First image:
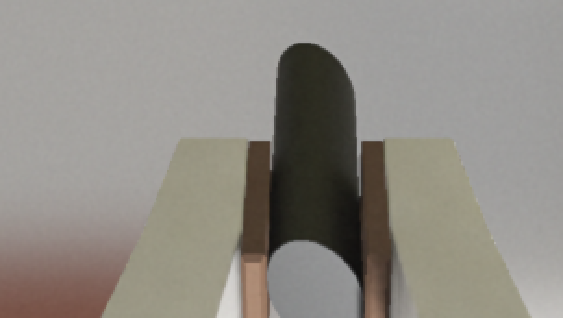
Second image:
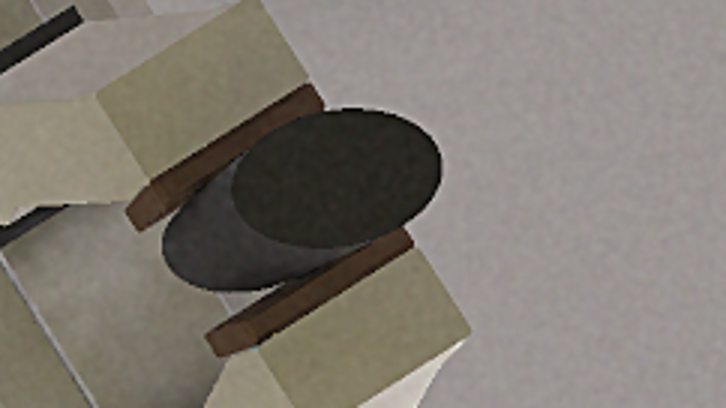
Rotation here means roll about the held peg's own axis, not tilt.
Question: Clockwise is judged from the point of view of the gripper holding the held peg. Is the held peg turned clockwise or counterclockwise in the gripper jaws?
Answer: counterclockwise
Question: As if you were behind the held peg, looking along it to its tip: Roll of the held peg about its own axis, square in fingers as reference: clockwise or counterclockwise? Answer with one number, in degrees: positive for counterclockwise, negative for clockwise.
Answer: 22
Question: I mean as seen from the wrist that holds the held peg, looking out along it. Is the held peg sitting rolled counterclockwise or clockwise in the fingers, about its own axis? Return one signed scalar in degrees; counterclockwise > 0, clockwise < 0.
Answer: 22
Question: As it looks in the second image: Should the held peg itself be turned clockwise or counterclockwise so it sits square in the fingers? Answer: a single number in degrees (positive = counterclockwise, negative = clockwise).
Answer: 22
